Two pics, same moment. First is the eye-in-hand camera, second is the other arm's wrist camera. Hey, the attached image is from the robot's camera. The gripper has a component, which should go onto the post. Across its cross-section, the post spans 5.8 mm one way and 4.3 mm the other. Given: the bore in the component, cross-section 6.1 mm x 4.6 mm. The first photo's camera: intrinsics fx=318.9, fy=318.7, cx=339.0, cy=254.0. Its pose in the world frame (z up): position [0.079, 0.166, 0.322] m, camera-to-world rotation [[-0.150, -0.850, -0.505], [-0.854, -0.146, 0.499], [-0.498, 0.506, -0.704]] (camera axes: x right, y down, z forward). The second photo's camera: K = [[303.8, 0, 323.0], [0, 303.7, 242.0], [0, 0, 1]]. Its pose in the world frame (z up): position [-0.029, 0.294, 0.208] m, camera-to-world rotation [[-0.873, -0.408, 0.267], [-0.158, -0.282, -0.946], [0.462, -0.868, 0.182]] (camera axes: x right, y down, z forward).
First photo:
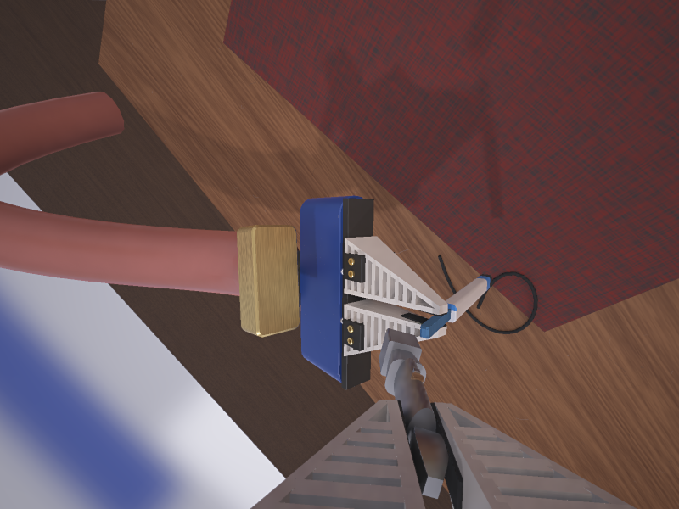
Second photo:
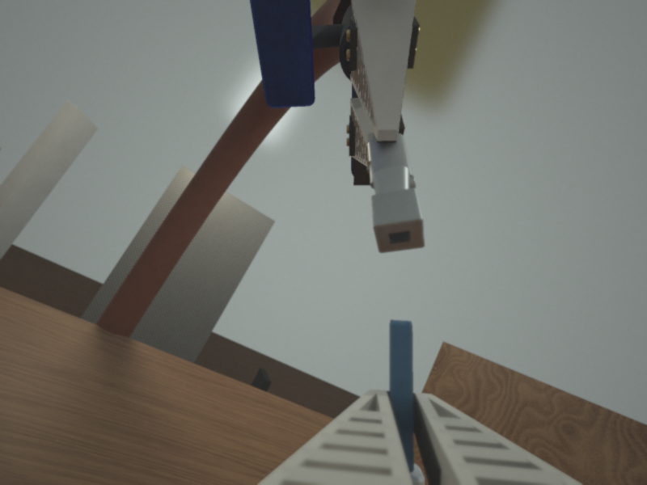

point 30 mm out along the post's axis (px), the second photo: (400, 219)
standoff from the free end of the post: 24 mm
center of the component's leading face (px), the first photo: (397, 347)
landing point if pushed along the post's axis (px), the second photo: (399, 320)
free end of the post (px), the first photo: (423, 332)
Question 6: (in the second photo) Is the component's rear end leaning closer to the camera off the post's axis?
no
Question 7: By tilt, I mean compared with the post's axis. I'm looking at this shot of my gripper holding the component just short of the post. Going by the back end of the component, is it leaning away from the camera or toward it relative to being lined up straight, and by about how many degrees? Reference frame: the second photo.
Away from the camera, 30°
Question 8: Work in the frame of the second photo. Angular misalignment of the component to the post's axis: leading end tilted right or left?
right
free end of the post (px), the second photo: (400, 320)
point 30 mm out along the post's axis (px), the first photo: (396, 355)
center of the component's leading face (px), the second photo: (399, 237)
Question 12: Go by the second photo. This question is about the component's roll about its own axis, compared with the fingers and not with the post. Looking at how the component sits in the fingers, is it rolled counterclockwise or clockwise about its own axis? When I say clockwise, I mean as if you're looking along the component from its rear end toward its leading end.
clockwise
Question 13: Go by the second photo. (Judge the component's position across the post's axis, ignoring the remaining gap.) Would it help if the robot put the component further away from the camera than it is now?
Yes
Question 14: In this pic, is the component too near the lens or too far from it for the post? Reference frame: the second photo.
Too near
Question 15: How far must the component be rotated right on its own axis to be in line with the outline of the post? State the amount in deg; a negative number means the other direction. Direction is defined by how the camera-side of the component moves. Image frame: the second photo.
13
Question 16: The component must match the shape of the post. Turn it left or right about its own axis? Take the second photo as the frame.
right
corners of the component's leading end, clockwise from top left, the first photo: (386, 327), (416, 335), (407, 366), (378, 358)
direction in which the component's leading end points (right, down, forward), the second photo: [-0.06, 0.73, -0.68]
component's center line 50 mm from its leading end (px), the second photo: (386, 148)
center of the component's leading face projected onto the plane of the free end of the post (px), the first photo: (418, 330)
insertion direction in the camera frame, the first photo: [0.57, -0.10, 0.81]
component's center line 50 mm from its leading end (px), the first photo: (416, 422)
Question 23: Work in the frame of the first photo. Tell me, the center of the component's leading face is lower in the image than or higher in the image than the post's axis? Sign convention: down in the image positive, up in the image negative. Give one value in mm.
-1
